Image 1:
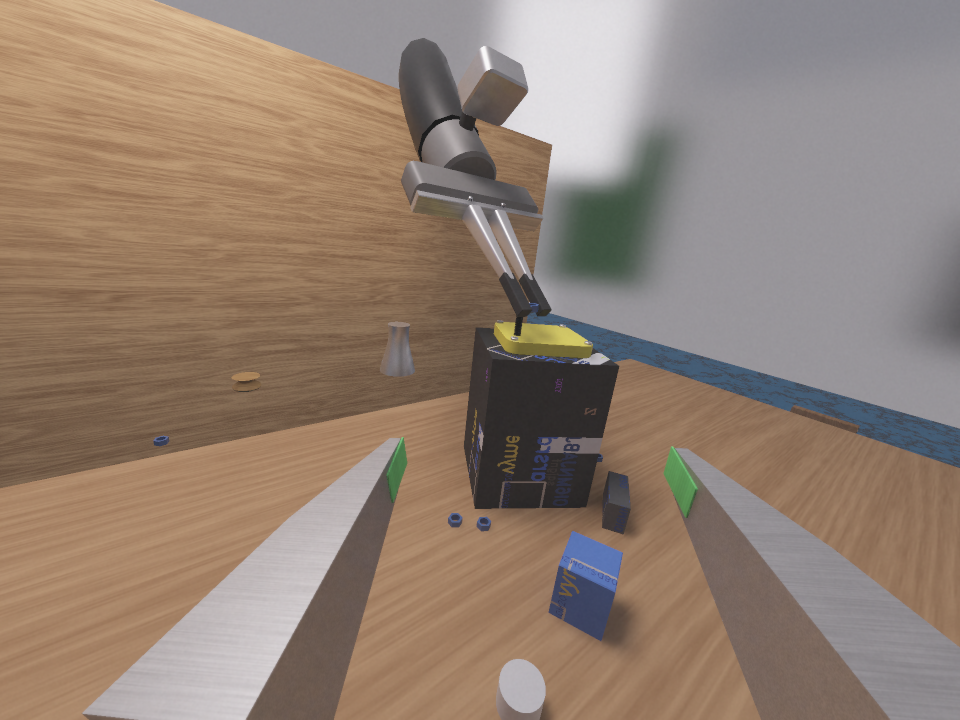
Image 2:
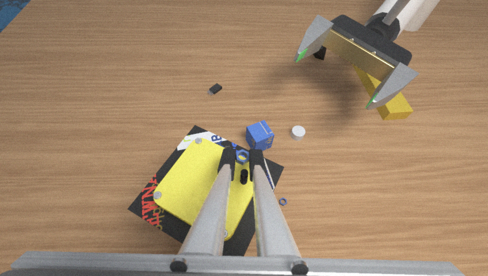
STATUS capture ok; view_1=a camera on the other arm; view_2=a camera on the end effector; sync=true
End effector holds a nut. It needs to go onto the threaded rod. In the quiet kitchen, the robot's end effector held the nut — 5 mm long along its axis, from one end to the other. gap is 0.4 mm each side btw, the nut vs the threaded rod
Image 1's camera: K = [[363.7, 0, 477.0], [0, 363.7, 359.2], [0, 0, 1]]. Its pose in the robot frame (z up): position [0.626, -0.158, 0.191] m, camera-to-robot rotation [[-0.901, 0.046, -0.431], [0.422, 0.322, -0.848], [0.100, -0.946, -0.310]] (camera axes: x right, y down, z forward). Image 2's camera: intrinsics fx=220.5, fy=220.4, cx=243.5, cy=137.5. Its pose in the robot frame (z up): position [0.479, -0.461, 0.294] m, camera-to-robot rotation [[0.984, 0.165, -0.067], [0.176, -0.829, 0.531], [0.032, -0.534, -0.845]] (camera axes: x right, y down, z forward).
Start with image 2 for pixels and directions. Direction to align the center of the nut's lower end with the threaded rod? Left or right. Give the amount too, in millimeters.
3 mm right

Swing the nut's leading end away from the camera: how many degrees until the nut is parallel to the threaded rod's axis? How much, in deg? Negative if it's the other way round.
1

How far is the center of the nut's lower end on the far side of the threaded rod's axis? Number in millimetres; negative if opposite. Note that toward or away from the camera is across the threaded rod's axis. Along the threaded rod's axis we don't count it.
10

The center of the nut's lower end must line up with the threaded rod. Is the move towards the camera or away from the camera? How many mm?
10 mm towards
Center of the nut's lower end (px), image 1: (531, 311)
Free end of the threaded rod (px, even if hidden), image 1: (520, 312)
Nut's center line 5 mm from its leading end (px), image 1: (531, 304)
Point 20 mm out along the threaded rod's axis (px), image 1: (523, 286)
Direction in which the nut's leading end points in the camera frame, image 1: [-0.01, 0.92, 0.39]
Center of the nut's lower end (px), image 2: (241, 158)
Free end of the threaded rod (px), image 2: (244, 172)
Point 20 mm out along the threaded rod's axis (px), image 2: (245, 160)
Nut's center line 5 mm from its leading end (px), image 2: (242, 155)
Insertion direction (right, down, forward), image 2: [-0.03, 0.53, 0.84]
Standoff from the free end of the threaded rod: 3 mm
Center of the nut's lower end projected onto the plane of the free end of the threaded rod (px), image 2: (241, 160)
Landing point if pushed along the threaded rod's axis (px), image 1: (530, 314)
